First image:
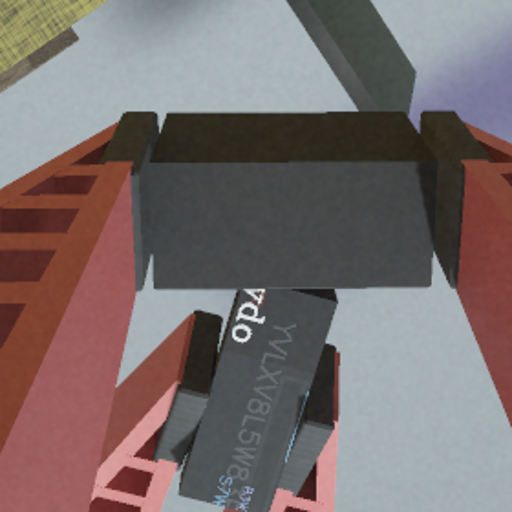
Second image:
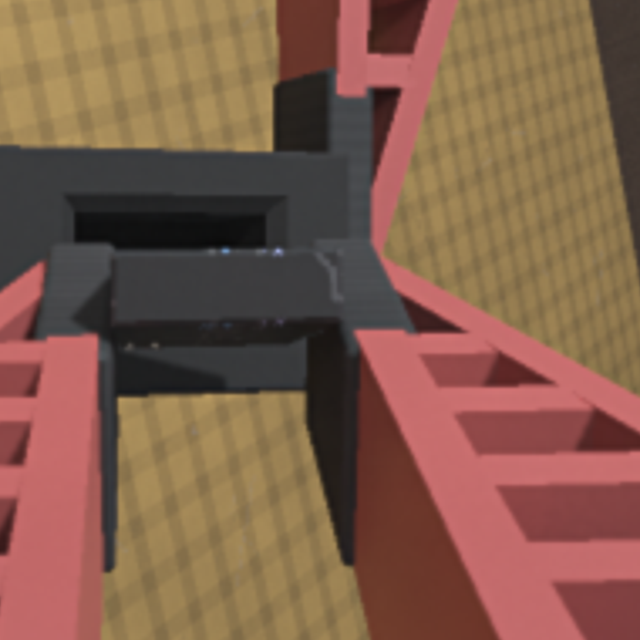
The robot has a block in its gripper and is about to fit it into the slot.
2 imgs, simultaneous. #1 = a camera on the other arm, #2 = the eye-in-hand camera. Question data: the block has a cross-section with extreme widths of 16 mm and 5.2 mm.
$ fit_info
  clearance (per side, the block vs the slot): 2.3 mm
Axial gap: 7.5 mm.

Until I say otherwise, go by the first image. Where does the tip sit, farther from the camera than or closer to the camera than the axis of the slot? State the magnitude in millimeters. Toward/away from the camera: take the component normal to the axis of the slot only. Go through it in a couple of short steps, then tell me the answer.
The first image: tip at (291, 281), slot at (293, 255)
The second image: tip at (202, 320), slot at (178, 260)
Let g be the gap along the axis, d the offset away from the first image's camera, and s the offset to the right in the first image
s ≈ -0.3 mm
In the first image it looks 4.2 mm out along the axis: 0.9 g - 0.44 d = 4.2
In the second image it looks 6.0 mm across the axis (down is positive): 1.0 d + 0.04 s = 6.0
Solving: g = 7.6 mm, d = 6.0 mm
Answer: 6.0 mm farther
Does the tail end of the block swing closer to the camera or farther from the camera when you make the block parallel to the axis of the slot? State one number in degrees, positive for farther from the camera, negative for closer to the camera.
5
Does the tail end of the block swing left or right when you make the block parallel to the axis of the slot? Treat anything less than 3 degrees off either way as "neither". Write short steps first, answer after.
Tip at (291, 281)
30 mm back along its center line: (241, 438)
If it were straight, that would be at (290, 437)
The difference has a component of 48.1 px left
At about 5.74 px/mm, that's 48.1 / 5.74 = 8.4 mm
Its tail end leans asin(8.4 / 30) = 16° that way, so its tip points right
Answer: Right
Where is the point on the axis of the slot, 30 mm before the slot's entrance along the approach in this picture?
(292, 421)
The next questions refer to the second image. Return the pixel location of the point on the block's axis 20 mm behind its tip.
(212, 306)
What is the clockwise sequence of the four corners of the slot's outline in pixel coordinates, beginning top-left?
(78, 210), (272, 212), (273, 308), (79, 310)
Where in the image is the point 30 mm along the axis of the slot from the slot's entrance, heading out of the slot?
(289, 248)
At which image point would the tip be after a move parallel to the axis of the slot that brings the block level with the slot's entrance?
(178, 319)
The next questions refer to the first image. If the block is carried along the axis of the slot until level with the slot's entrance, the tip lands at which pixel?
(291, 239)
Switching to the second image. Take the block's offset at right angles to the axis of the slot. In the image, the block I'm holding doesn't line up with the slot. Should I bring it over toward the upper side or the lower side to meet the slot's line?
upper
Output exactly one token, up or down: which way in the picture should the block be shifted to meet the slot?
up
